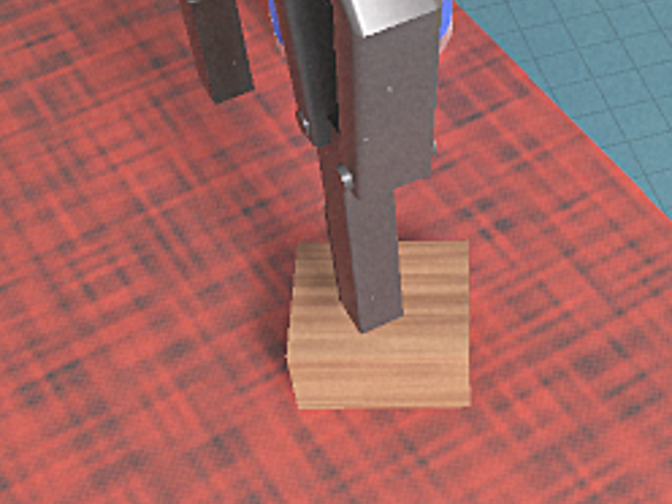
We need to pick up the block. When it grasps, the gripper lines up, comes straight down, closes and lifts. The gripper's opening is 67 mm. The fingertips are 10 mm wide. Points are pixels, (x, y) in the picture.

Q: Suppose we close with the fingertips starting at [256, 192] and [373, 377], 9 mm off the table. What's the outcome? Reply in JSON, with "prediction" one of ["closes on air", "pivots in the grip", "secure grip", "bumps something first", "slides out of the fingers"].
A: {"prediction": "bumps something first"}
